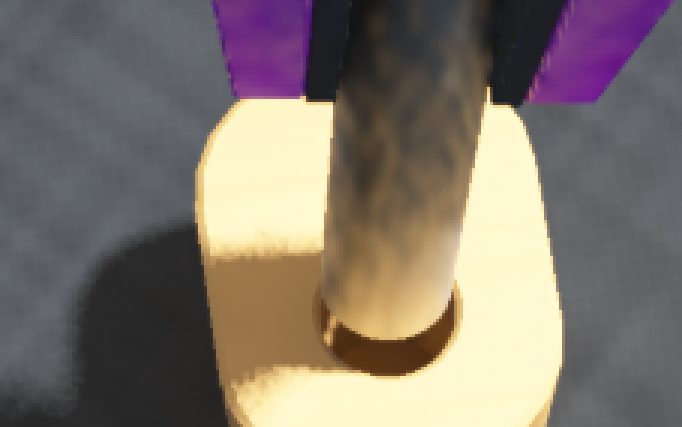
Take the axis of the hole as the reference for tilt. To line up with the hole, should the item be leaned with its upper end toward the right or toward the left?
Its upper end should be leaned toward the left.

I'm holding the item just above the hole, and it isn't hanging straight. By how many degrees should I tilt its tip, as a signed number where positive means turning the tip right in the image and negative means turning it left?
3°

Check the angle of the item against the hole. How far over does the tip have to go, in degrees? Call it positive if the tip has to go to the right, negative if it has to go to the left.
+3°

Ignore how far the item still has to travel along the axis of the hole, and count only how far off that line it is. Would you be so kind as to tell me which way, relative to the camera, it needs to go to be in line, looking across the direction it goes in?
Toward the camera

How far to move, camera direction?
1 mm toward the camera.

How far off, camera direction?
1 mm too far from the camera.

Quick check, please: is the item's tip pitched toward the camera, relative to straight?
Yes

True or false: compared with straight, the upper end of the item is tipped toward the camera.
False

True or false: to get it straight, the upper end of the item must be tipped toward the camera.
True
